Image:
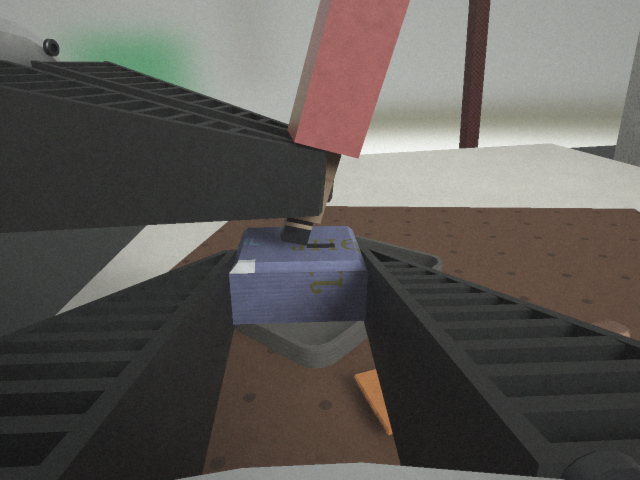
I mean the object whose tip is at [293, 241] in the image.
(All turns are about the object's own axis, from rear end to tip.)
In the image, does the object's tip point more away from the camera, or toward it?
Away

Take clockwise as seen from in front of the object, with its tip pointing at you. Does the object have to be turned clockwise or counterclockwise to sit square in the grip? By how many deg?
24° counterclockwise

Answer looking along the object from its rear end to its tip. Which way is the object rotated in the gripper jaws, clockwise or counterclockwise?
Counterclockwise

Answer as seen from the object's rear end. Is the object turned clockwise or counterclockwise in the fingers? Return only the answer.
Counterclockwise
